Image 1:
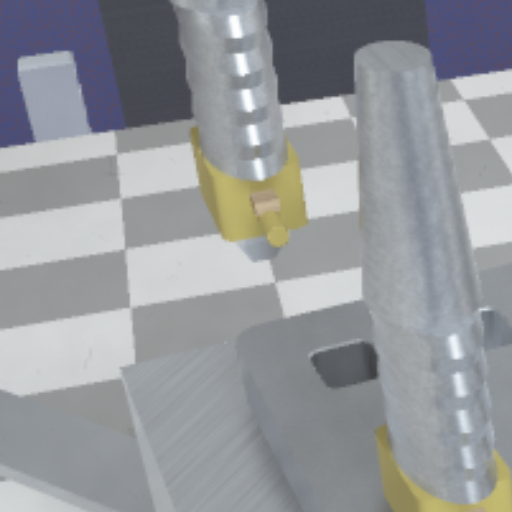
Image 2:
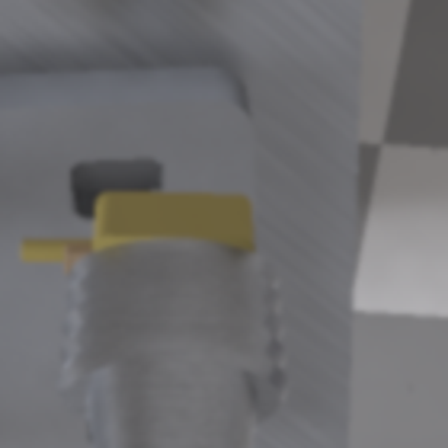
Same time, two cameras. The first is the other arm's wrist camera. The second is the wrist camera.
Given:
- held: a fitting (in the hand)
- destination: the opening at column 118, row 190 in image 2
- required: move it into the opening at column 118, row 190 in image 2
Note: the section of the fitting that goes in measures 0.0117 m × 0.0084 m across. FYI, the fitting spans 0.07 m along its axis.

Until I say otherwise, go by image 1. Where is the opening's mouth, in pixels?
[349, 362]

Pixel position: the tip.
[261, 253]

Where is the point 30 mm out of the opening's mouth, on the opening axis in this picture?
[321, 184]

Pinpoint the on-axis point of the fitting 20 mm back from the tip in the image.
[240, 130]

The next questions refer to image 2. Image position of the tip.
[174, 201]

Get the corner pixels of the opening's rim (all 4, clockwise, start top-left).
[71, 163], [161, 160], [163, 216], [75, 220]

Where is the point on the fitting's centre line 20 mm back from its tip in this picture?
[173, 288]

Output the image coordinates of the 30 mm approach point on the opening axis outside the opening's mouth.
[119, 312]

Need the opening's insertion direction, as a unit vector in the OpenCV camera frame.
[-0.04, -0.44, 0.90]

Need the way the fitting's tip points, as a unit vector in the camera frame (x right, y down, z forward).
[0.00, -0.44, 0.90]

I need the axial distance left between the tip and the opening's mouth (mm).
18

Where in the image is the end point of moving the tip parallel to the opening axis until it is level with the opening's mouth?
[170, 135]

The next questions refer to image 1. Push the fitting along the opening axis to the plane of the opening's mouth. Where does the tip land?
[279, 355]

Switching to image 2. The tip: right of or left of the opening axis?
Right

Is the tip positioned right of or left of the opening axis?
Right

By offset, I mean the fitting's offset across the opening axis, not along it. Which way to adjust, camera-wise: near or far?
Far.

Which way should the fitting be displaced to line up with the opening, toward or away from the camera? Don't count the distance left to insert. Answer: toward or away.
away

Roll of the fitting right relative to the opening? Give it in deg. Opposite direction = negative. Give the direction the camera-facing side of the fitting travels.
2

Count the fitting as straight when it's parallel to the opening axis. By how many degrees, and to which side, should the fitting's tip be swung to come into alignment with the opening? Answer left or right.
3 degrees, left

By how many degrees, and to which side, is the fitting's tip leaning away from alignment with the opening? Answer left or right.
3 degrees, right

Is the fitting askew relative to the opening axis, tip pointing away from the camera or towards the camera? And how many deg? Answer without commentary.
0°

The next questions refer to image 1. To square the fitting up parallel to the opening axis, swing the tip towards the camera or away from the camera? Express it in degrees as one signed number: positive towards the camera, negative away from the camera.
2

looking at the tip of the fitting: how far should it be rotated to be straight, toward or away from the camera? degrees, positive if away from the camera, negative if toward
-2°
